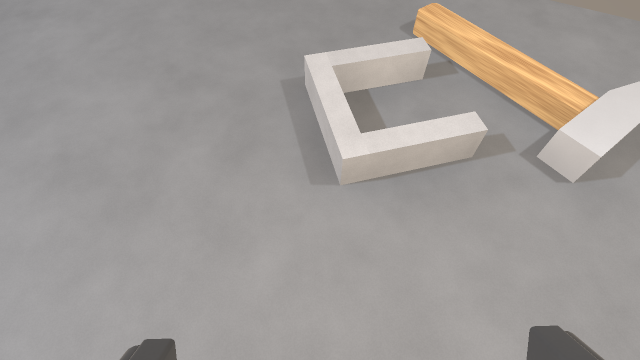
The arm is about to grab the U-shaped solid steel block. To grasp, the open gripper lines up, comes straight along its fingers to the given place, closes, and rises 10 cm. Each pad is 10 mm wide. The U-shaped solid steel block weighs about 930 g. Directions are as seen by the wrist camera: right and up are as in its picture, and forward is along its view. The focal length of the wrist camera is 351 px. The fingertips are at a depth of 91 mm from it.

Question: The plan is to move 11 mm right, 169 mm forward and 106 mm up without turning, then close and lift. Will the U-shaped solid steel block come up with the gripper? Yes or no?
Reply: Yes
